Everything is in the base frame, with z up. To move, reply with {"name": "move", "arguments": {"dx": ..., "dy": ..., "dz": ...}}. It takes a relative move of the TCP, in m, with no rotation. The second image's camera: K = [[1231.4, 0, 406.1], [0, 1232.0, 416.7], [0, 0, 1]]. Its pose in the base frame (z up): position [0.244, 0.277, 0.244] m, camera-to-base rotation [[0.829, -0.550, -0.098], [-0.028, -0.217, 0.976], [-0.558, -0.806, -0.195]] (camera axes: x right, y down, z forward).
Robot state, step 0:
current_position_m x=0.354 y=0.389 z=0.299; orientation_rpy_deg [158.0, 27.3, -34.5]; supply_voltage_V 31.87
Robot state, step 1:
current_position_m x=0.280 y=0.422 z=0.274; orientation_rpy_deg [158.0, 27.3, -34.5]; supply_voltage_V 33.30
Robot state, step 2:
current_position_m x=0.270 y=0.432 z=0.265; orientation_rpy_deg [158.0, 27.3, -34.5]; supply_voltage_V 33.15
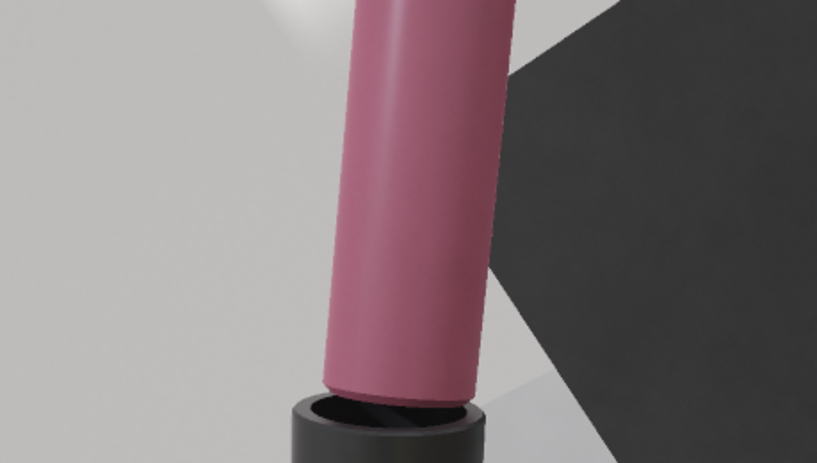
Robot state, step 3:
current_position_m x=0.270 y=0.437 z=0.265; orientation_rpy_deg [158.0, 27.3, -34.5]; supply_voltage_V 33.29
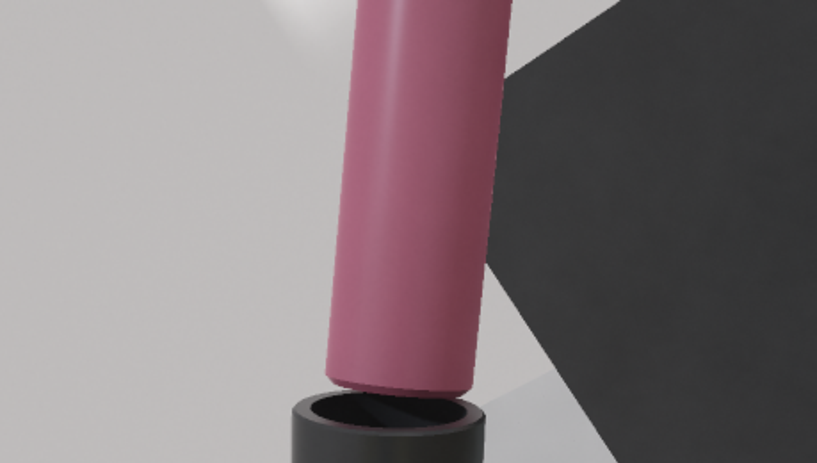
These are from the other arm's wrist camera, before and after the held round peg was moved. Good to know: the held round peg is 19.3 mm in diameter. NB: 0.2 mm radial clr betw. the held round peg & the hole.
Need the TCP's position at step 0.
x=0.354 y=0.389 z=0.299

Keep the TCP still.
{"name": "move", "arguments": {"dx": 0.000, "dy": 0.000, "dz": 0.000}}

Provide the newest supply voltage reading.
33.29 V
